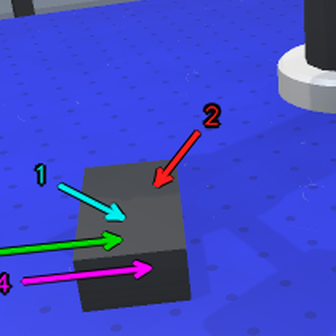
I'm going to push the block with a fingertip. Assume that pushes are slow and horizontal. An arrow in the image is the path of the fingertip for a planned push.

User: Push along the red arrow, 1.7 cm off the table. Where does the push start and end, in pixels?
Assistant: From (197, 133) to (157, 184)

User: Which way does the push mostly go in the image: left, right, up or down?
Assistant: down

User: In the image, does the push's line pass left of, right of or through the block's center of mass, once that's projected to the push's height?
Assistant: Through it

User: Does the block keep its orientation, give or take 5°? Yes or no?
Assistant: Yes
